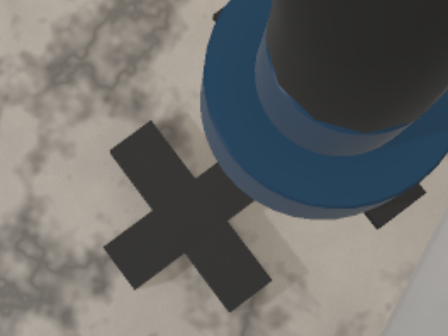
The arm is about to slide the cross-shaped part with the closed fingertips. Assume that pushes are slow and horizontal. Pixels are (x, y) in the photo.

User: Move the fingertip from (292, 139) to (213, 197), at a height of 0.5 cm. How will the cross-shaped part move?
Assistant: It slides along with almost no turn.
